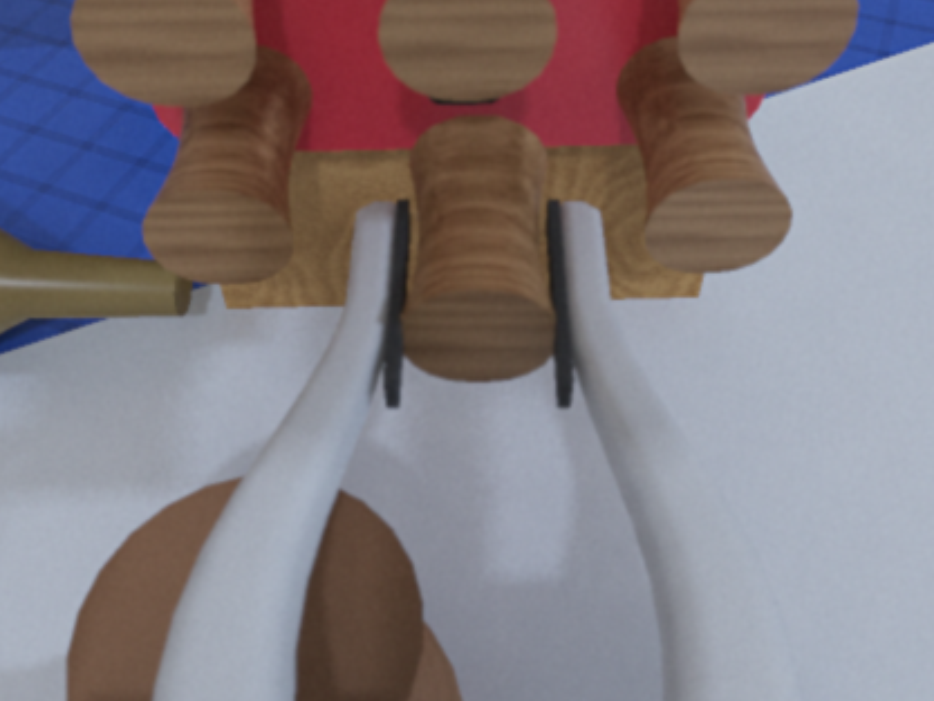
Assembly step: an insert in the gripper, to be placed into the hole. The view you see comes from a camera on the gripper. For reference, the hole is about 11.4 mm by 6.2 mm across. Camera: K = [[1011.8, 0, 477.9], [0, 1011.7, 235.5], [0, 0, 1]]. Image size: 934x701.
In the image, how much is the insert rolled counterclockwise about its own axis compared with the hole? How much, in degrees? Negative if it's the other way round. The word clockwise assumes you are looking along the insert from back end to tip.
0

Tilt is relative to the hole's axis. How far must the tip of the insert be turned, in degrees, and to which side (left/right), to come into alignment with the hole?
2 degrees, left

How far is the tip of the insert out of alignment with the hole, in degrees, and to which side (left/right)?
2 degrees, right

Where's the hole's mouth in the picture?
(464, 88)

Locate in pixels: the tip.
(478, 125)

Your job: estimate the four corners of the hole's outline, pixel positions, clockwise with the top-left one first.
(429, 74), (499, 72), (499, 102), (430, 104)

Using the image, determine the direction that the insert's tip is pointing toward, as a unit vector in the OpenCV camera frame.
[0.00, -0.73, 0.69]

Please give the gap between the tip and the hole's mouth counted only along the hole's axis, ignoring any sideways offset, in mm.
9 mm

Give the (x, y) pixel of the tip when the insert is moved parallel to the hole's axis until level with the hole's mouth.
(476, 88)

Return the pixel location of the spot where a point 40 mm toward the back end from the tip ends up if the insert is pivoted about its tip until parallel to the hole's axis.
(488, 327)
